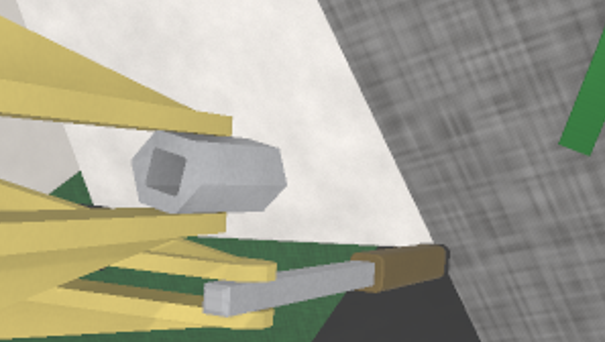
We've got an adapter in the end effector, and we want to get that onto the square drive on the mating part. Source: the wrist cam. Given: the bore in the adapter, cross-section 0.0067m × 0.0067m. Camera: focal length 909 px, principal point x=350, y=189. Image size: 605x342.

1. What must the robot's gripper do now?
Turn the adapter 12 deg anticlockwise, as seen from its back end. Shift the adapter 24.1 mm toward the bottom of the picture and 13.0 mm further from the camera. Then slide it straight on.
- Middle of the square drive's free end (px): x=213, y=300
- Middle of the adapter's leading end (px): x=256, y=174
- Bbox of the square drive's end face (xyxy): [201, 285, 225, 315]
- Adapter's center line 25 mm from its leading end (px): x=182, y=172
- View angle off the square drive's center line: 35 deg
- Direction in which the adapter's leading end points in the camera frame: [0.41, 0.00, 0.91]
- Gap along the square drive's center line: 1.4 mm
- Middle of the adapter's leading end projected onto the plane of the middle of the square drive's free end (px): x=260, y=174
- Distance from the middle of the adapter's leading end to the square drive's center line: 27.4 mm
